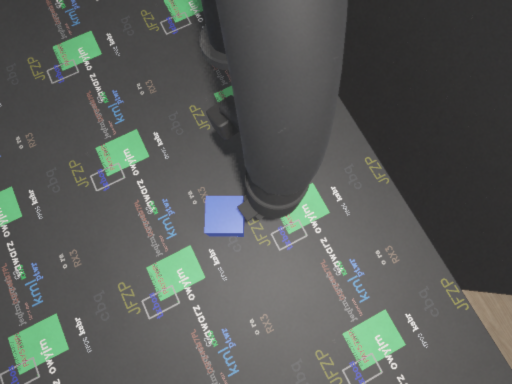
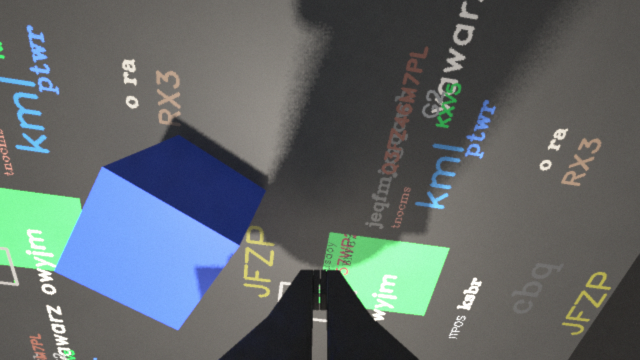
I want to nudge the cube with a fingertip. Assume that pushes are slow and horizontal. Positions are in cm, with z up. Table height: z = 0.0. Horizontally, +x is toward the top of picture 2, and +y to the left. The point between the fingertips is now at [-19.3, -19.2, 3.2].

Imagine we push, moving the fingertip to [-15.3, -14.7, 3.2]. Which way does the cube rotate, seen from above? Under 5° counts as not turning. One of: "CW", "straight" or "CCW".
CCW
